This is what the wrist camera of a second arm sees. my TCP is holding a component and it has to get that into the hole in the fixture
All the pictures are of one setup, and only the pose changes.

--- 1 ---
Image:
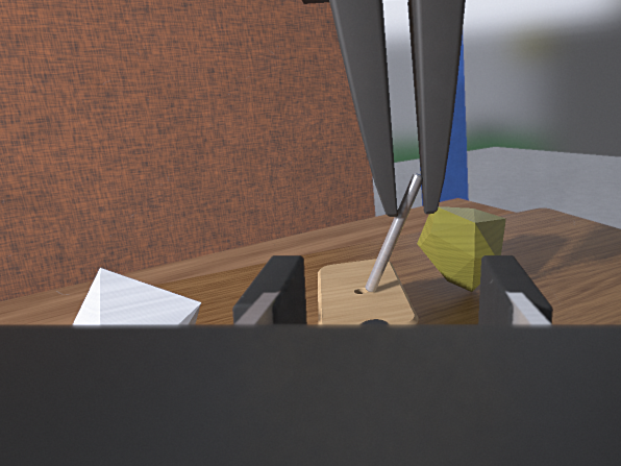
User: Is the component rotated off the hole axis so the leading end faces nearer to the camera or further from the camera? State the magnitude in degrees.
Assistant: 0 degrees
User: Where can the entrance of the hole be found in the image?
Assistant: (361, 290)
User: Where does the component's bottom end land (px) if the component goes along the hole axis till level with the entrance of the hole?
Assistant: (369, 292)
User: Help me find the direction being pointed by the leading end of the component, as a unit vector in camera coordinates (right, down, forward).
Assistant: [-0.38, 0.91, 0.14]

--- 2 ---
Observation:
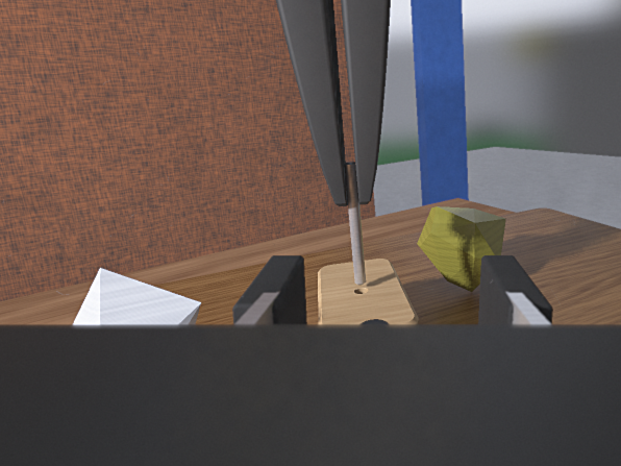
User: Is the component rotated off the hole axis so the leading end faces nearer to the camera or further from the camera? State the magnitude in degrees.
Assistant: further, 2 degrees
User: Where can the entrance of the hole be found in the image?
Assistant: (361, 290)
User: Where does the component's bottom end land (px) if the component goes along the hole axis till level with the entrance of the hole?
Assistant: (361, 288)
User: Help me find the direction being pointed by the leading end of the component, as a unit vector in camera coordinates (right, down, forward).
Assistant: [0.06, 0.97, 0.23]

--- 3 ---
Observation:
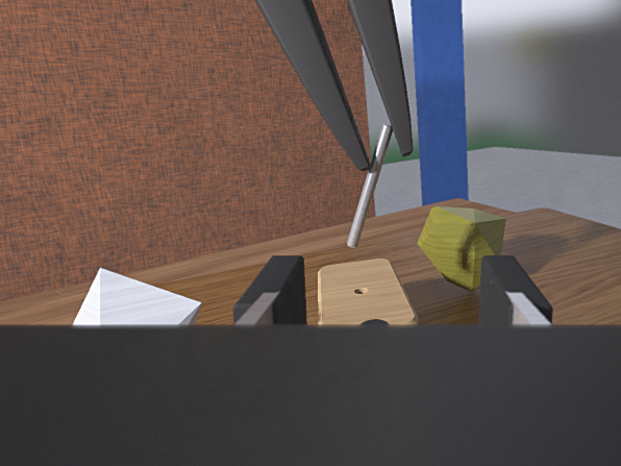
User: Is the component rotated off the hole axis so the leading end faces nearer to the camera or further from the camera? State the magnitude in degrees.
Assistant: nearer, 1 degree
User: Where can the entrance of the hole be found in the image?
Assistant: (361, 290)
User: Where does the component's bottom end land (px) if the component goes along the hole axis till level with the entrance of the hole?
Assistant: (355, 288)
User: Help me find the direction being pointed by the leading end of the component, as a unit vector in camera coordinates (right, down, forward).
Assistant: [-0.29, 0.95, 0.14]

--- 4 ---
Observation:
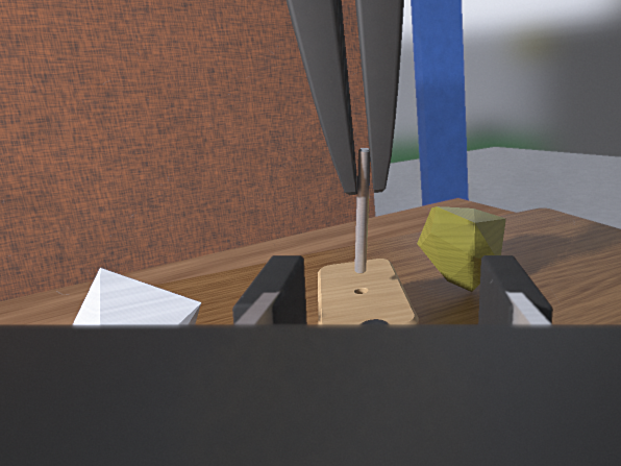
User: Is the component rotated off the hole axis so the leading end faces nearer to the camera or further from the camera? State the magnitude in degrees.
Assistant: further, 7 degrees
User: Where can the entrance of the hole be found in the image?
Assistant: (361, 290)
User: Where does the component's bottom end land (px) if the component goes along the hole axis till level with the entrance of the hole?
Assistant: (362, 290)
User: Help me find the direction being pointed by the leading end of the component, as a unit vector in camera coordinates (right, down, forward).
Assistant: [-0.06, 0.95, 0.30]

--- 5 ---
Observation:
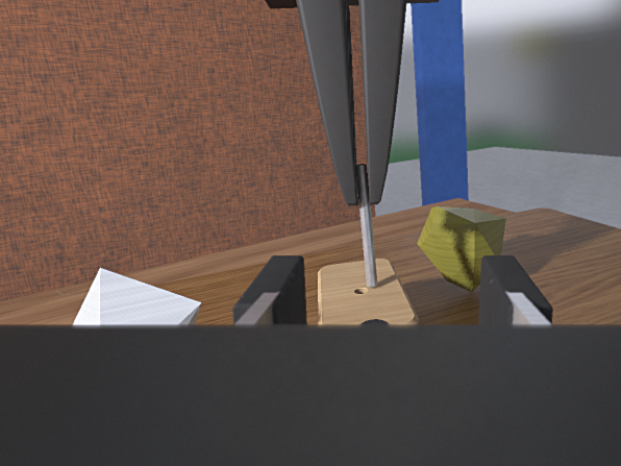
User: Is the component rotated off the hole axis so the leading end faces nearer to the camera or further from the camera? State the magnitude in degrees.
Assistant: nearer, 11 degrees
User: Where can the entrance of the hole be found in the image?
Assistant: (361, 290)
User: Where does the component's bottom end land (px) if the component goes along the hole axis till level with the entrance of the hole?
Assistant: (372, 287)
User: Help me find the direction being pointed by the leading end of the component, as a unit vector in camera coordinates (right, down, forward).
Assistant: [0.09, 1.00, 0.01]

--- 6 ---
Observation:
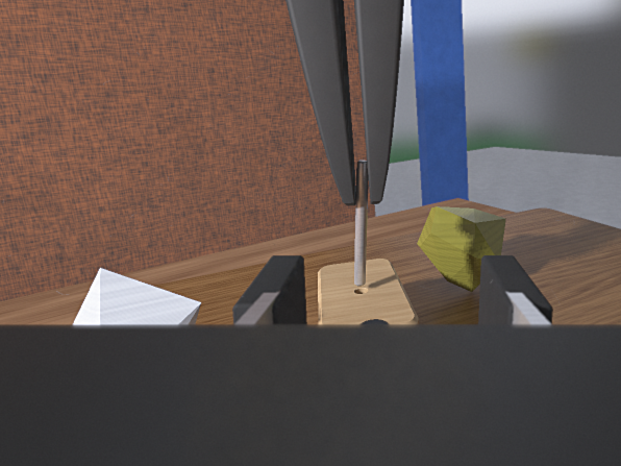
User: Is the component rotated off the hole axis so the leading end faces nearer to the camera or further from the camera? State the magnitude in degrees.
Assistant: further, 1 degree
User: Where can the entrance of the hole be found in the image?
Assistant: (361, 290)
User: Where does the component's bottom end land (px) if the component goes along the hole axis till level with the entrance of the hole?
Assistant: (360, 290)
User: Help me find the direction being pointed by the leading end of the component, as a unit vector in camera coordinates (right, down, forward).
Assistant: [-0.04, 0.98, 0.20]
